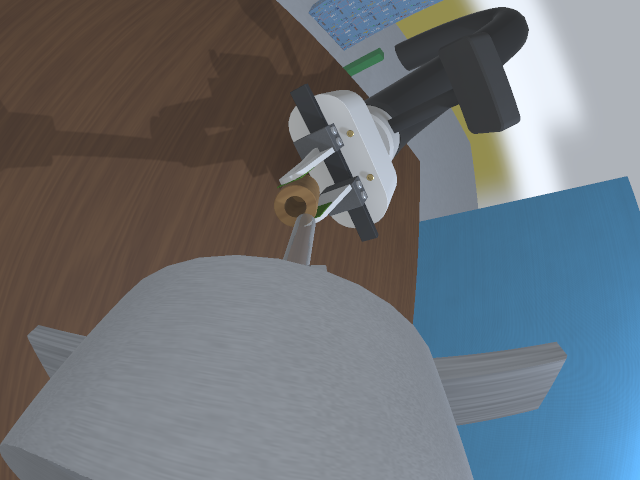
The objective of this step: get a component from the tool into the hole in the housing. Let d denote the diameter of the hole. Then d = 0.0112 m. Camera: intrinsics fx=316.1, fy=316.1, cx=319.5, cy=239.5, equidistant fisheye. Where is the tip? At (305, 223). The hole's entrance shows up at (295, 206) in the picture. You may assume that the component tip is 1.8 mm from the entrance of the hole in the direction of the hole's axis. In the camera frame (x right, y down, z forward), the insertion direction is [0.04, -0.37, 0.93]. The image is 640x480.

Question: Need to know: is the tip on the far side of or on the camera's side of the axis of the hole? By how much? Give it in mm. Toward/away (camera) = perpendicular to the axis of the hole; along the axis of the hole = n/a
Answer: far side, 6.0 mm
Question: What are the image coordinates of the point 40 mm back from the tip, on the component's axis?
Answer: (297, 256)
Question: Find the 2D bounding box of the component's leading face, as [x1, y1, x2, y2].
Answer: [295, 213, 315, 232]
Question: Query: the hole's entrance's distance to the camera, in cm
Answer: 15.9 cm
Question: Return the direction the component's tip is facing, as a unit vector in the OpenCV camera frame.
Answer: [0.04, -0.37, 0.93]
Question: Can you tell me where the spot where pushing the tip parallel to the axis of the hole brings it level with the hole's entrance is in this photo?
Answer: (305, 221)
